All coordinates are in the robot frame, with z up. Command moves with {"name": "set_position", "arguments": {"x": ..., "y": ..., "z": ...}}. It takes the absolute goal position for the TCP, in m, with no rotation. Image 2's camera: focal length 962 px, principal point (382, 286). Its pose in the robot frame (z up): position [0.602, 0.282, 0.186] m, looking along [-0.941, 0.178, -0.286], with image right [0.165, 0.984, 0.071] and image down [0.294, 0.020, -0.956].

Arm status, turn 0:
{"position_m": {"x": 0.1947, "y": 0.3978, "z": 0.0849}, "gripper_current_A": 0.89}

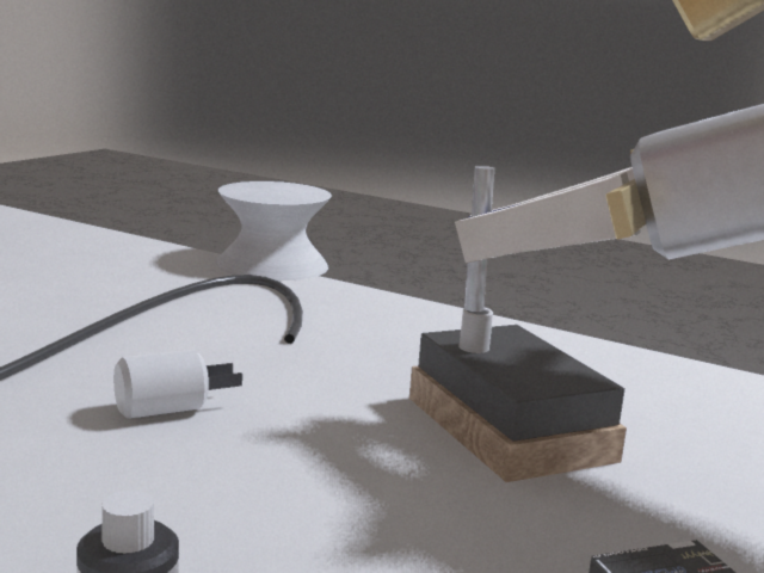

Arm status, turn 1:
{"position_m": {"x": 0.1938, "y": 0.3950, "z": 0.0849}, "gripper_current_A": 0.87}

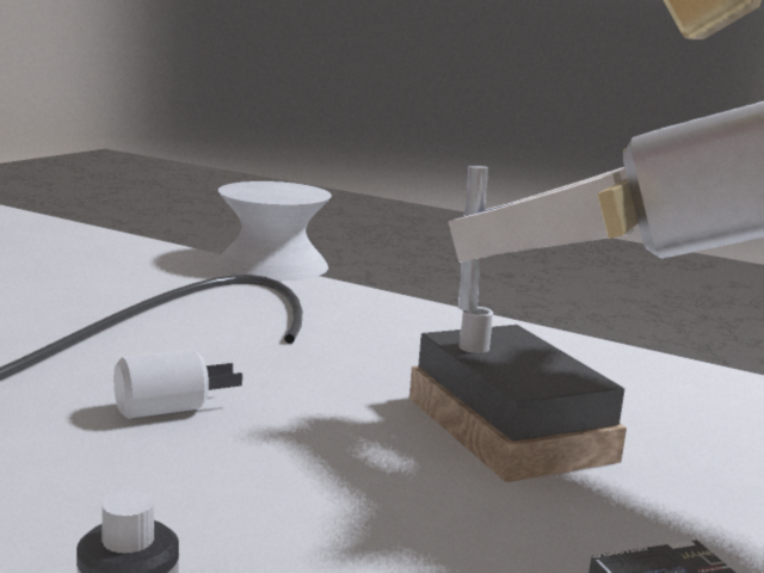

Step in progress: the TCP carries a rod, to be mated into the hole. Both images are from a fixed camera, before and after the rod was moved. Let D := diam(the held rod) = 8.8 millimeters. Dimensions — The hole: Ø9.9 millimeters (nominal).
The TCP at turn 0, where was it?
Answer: {"x": 0.1947, "y": 0.3978, "z": 0.0849}
